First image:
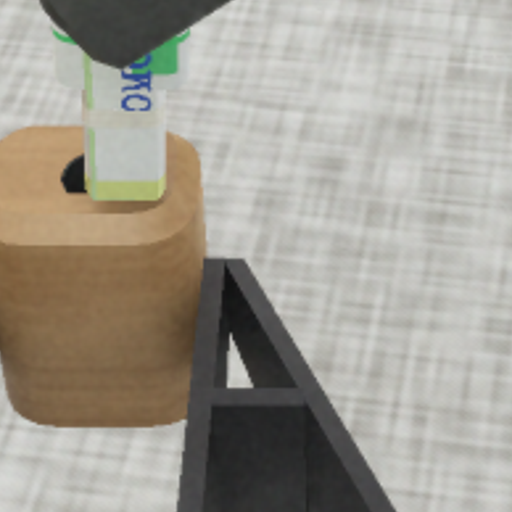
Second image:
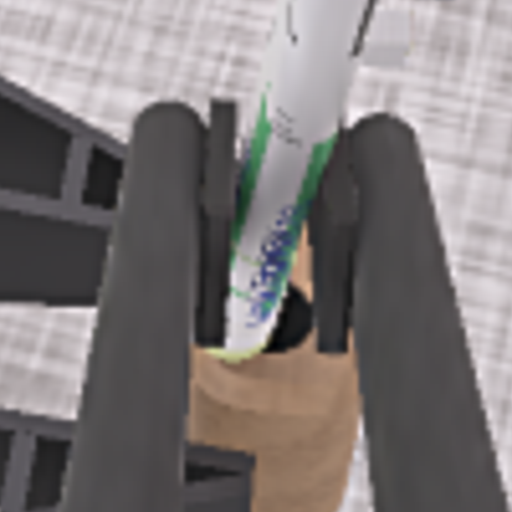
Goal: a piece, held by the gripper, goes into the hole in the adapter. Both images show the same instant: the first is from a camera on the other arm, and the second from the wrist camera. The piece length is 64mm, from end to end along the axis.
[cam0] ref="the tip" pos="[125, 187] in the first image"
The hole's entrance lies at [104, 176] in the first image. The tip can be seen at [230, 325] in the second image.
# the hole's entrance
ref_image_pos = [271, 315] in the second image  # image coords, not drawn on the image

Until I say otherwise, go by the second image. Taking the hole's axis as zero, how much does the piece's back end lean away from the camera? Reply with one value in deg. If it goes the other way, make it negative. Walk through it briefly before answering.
Tip at [230, 325]
30 mm back along its center line: [292, 114]
If it were straight, that would be at [250, 85]
The difference has a component of 22.5 px toward the camera
At about 12.63 px/mm, that's 22.5 / 12.63 = 1.8 mm
Its back end leans asin(1.8 / 30) = 3° that way, so its tip points away from the camera
Final answer: -3

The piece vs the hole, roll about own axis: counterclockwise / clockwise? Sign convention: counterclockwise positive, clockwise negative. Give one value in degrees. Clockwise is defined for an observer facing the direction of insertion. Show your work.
Across its tip, its midline runs from [198, 321] to [261, 328]
Matched to the hole, that would run from [199, 320] to [261, 330]
So it's rolled about 4° counterclockwise
Final answer: 4

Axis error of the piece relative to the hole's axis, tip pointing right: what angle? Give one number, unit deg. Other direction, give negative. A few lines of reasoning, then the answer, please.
Tip at [230, 325]
30 mm back along its center line: [292, 114]
If it were straight, that would be at [250, 85]
The difference has a component of 45.2 px right
At about 15.84 px/mm, that's 45.2 / 15.84 = 2.9 mm
Its back end leans asin(2.9 / 30) = 6° that way, so its tip points left
Final answer: -6

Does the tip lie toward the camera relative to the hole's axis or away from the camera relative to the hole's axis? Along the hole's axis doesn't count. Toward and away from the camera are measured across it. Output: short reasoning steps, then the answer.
The second image: tip at [230, 325], hole at [271, 315]
The first image: tip at [125, 187], hole at [104, 176]
Let g be the gap along the axis, d the offset away from the second image's camera, and s the offset to the right in the second image
s ≈ -3.0 mm
In the second image it looks -1.1 mm out along the axis: 0.51 g + 0.86 d + 0.02 s = -1.1
In the first image it looks -1.1 mm out along the axis: 0.76 g + 0.1 d + 0.64 s = -1.1
Solving: g = 1.3 mm, d = -2.0 mm
Final answer: Toward
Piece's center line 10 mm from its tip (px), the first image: [122, 77]
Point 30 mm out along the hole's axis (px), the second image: [298, 79]
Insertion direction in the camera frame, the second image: [-0.05, 0.60, 0.80]
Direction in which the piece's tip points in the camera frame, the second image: [-0.14, 0.54, 0.83]
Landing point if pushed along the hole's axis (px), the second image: [229, 334]
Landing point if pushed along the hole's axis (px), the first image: [127, 201]

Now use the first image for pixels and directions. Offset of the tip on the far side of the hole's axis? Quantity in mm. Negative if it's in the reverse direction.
-3.3

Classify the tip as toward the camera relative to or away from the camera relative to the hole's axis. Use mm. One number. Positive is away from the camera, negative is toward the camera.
-3.3
